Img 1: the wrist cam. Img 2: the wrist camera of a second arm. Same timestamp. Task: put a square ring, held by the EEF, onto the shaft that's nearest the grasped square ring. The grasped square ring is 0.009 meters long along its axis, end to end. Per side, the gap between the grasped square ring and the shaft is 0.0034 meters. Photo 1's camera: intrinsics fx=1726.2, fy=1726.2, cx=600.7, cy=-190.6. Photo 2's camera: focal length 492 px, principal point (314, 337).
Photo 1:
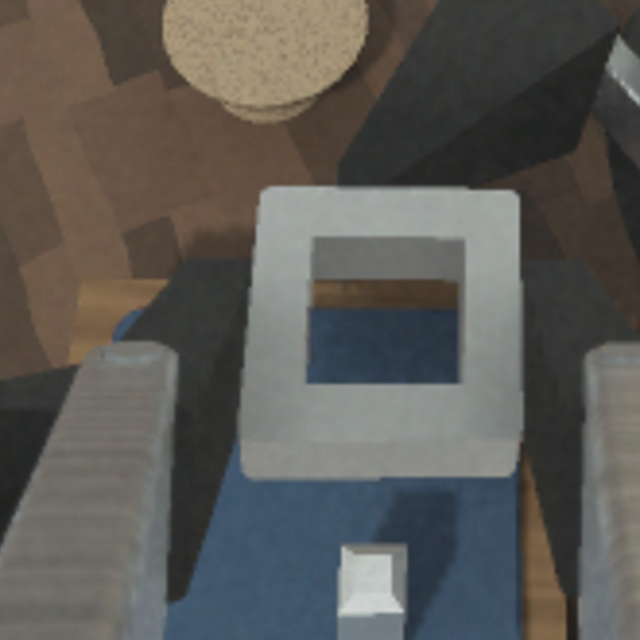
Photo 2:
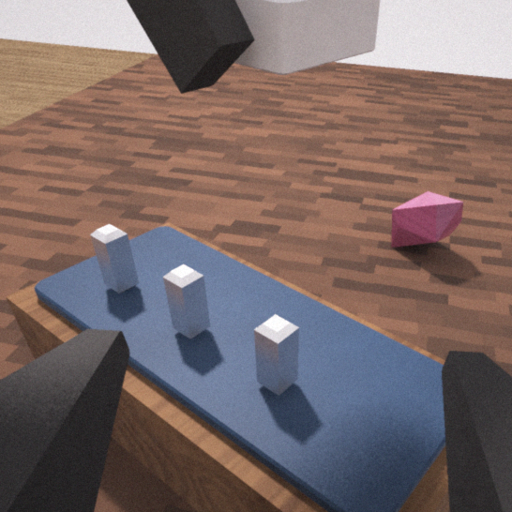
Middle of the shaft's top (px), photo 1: (373, 574)
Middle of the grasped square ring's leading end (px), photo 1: (384, 349)
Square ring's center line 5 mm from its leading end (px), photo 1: (385, 326)
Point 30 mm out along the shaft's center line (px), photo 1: (377, 485)
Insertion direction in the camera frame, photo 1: [-0.11, 0.67, 0.74]
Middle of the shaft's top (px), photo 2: (276, 323)
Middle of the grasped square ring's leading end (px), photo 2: (275, 48)
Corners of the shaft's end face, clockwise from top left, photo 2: (263, 323), (275, 315), (289, 322), (277, 331)
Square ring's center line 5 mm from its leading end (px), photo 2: (275, 15)
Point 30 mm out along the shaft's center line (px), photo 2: (274, 220)
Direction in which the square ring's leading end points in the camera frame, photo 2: [-0.04, 0.75, 0.66]
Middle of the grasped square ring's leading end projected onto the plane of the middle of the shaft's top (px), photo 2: (278, 324)
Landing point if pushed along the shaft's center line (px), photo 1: (373, 567)
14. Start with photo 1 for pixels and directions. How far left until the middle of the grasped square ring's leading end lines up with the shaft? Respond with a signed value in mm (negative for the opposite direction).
0.0
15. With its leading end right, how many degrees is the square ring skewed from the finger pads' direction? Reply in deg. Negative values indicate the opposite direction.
0
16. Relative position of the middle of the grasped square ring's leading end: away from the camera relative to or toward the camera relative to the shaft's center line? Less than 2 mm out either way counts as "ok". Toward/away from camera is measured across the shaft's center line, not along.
ok
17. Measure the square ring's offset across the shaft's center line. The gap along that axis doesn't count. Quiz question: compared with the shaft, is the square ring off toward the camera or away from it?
Away from it
